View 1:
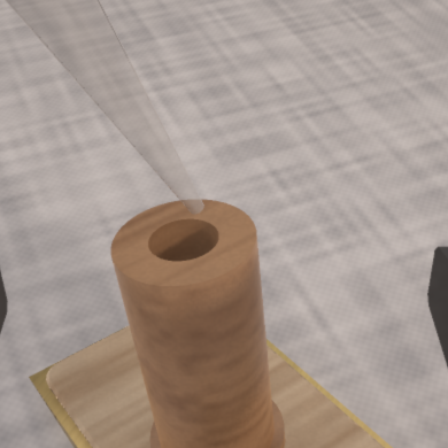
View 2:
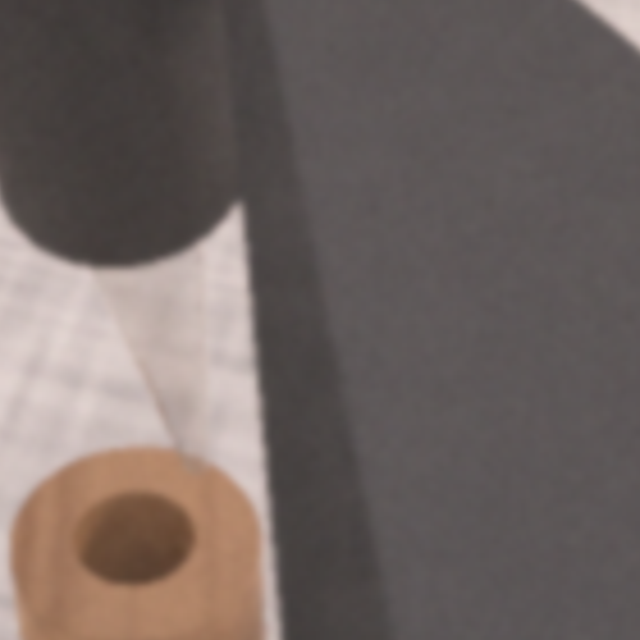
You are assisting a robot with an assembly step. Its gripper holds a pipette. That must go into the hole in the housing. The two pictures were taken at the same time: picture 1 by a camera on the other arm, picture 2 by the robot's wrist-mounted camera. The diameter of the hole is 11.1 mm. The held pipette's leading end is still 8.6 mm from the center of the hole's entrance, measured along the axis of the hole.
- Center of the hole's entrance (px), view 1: (183,239)
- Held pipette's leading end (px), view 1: (197,208)
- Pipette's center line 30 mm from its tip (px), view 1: (75,28)
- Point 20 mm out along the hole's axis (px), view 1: (162,119)
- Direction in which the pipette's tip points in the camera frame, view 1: [0.42, 0.56, 0.71]
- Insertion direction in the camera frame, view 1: [0.10, 0.74, 0.67]
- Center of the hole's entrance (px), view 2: (134,537)
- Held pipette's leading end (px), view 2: (196,463)
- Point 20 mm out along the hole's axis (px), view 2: (118,362)
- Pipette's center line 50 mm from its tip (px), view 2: (115,125)
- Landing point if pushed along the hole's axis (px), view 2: (201,535)
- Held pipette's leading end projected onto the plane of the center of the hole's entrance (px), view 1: (204,256)
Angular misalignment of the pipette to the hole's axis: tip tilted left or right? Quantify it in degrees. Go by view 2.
Right, 5°
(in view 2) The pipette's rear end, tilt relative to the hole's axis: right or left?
Left
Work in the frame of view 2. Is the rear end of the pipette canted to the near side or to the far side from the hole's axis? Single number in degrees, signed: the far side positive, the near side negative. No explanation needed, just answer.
-21
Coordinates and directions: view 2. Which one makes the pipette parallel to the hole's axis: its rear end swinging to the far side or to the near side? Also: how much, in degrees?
Far side, 21°
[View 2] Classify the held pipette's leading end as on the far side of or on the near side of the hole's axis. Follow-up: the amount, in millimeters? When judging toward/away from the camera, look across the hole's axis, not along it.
0 mm
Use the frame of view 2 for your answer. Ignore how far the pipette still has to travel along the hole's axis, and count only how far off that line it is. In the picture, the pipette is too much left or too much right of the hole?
Too much right
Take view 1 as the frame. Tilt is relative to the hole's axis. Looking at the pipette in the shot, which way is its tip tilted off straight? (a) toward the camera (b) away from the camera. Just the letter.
b
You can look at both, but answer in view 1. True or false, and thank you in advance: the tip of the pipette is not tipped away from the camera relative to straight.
False
